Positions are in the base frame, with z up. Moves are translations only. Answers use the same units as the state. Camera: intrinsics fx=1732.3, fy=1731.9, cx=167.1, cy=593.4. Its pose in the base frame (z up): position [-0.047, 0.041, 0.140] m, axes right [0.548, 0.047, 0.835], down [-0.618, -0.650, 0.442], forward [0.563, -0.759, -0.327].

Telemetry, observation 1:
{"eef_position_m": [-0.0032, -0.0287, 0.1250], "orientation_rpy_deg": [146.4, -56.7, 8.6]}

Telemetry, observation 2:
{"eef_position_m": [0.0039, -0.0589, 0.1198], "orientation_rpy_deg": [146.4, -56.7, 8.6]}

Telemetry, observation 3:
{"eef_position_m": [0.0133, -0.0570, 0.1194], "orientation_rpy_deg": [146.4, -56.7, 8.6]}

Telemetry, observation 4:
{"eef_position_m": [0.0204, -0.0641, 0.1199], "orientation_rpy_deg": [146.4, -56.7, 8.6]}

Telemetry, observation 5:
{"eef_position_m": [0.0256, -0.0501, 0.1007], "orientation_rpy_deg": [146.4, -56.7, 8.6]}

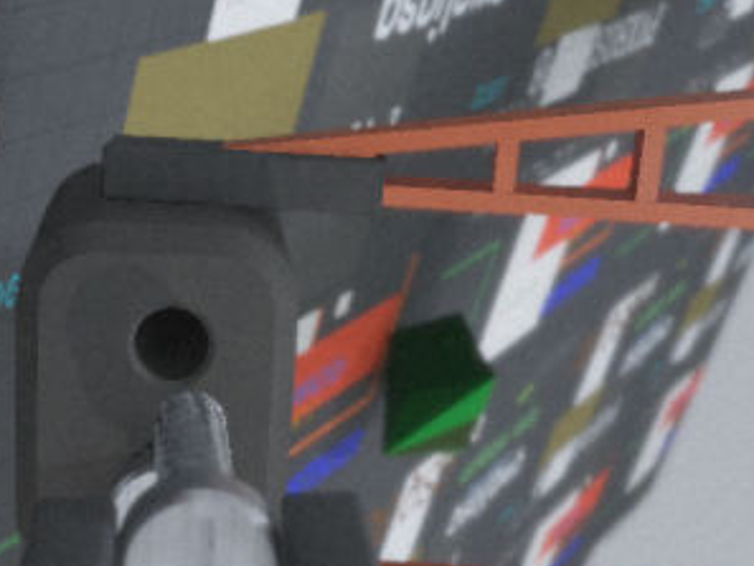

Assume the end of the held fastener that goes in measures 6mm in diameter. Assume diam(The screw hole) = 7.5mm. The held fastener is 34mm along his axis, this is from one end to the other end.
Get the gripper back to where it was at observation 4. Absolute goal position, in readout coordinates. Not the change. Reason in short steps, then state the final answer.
Now at [0.0256, -0.0501, 0.1007]
Move by [-0.0052, -0.0140, 0.0192]
x: 0.0256 - 0.0052 = 0.0204
y: -0.0501 - 0.0140 = -0.0641
z: 0.1007 + 0.0192 = 0.1199
=> [0.0204, -0.0641, 0.1199]
